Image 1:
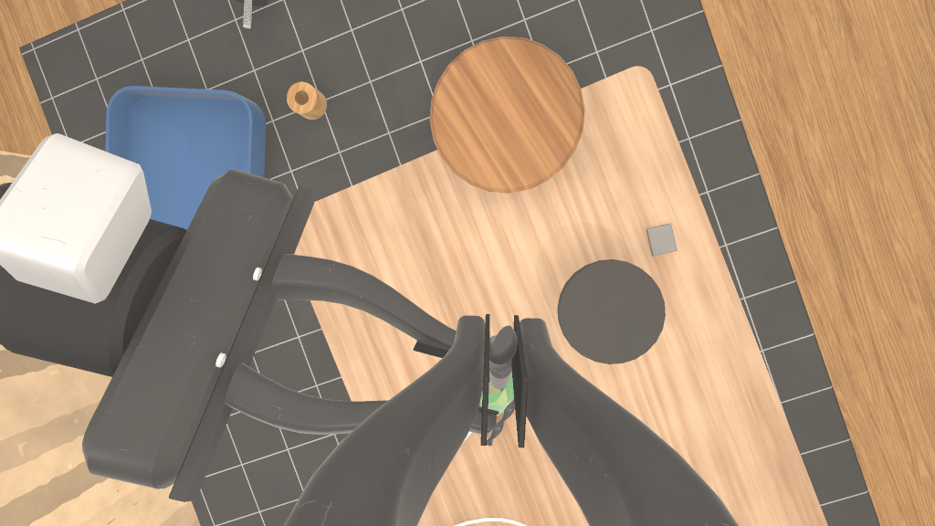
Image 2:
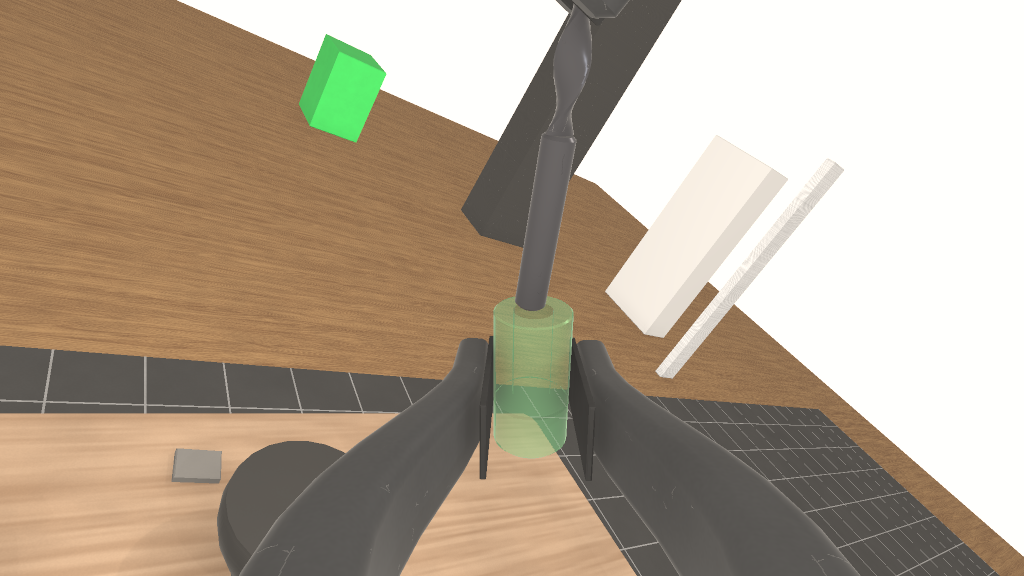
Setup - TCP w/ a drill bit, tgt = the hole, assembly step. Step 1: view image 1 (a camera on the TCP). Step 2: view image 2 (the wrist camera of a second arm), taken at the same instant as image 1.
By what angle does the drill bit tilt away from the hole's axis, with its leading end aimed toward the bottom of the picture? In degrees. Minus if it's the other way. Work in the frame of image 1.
-6
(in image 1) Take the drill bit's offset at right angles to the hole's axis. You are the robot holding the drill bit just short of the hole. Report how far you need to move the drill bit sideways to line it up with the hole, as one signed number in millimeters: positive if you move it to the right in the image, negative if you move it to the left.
-1.8 mm
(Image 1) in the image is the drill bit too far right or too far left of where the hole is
too far right
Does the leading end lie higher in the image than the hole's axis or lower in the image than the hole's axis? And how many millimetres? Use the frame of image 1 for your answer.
higher, 0.5 mm
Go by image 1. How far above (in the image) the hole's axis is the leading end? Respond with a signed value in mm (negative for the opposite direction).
0.5
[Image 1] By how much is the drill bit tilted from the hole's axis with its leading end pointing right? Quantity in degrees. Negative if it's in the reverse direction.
6
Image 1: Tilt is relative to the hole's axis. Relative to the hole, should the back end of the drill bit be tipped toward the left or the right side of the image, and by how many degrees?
Toward the right side, 6 degrees
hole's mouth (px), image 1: [494, 381]
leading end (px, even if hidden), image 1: [499, 379]
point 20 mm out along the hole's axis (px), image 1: [500, 369]
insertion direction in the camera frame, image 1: [-0.05, 0.42, 0.91]
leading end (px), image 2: [529, 304]
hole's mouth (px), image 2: [533, 310]
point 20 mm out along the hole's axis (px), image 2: [536, 225]
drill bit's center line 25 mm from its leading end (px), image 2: [547, 202]
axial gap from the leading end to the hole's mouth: 0.6 mm
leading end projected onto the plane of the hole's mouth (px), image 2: [529, 307]
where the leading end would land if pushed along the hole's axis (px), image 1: [499, 380]
